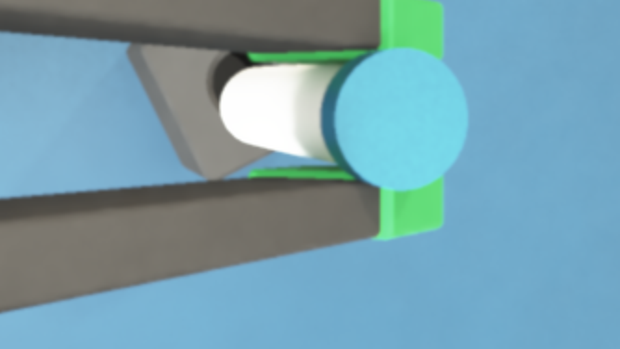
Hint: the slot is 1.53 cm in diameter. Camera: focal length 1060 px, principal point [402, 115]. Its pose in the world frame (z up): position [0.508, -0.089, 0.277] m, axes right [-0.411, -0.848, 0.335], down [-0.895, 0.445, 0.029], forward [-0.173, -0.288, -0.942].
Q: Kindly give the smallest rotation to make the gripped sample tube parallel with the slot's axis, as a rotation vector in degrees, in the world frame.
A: [-1, 1, 0]
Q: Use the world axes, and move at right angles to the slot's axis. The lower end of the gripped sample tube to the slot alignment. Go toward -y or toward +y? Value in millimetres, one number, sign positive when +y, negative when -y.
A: -7.8
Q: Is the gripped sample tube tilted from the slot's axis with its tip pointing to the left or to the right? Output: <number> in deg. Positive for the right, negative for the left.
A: -1.3
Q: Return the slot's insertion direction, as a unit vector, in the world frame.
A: [0.00, 0.00, -1.00]
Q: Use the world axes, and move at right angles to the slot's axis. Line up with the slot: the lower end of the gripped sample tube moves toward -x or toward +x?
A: +x
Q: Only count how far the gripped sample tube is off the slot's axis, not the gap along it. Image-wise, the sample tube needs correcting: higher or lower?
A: Higher
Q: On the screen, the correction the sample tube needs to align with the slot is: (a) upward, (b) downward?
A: (a) upward
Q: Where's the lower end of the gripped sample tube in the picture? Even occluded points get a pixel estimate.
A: [257, 105]
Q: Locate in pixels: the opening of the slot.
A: [246, 82]
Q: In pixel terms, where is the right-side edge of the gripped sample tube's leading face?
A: [290, 105]
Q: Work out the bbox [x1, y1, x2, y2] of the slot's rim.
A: [213, 48, 279, 115]
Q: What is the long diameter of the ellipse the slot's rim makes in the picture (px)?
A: 67 px
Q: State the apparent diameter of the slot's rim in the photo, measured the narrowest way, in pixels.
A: 66 px
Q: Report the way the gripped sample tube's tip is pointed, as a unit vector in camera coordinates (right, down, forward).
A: [-0.36, -0.03, 0.93]
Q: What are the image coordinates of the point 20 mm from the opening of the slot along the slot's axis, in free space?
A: [265, 82]
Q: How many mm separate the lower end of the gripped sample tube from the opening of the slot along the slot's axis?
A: Hard to tell when looking along the axis: probably 21 to 46 mm. A side view would help.
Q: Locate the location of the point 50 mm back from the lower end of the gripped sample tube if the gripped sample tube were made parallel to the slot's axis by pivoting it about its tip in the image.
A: [329, 112]
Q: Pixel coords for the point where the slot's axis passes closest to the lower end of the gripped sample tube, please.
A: [291, 82]
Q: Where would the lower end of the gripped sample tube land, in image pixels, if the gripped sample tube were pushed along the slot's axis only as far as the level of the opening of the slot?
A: [218, 101]
